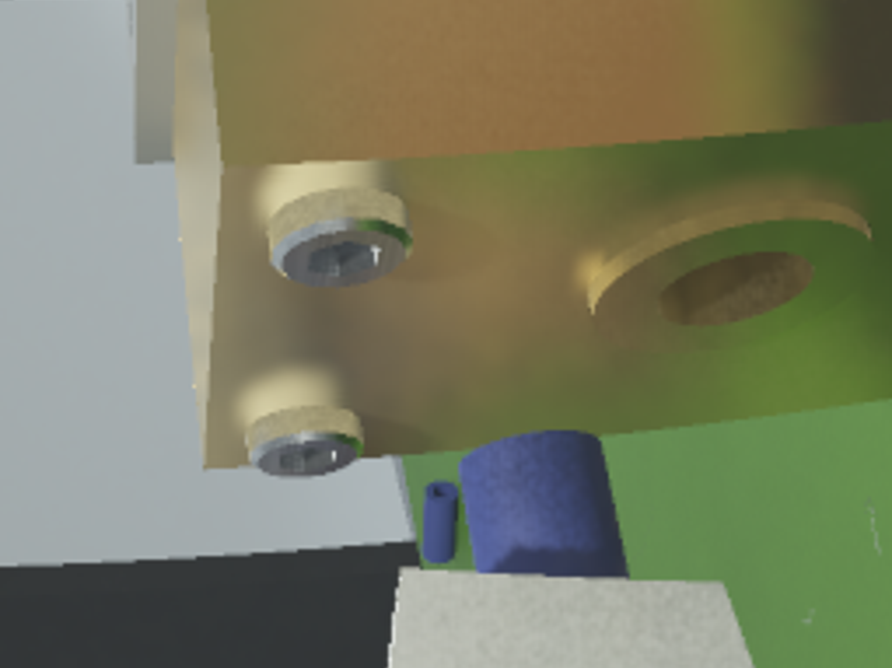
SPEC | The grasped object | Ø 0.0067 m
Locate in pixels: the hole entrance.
[735, 290]
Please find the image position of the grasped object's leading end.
[530, 457]
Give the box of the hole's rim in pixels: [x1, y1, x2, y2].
[657, 251, 813, 325]
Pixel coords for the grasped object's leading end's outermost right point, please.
[601, 442]
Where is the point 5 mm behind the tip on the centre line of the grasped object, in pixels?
[549, 557]
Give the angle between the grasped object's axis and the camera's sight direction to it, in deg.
71
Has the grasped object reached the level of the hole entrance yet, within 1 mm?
no
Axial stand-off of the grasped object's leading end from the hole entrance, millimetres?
9 mm
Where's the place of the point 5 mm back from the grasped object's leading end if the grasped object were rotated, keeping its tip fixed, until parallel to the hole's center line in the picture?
[549, 556]
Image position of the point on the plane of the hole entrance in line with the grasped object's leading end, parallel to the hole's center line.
[497, 285]
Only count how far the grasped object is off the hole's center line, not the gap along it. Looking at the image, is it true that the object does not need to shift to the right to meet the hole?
No
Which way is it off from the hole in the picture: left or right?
Left
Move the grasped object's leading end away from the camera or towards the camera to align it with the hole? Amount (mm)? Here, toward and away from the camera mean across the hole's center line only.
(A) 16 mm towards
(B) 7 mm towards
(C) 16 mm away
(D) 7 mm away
D
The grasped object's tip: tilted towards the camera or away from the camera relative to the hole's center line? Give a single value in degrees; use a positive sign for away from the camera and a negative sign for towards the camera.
-1
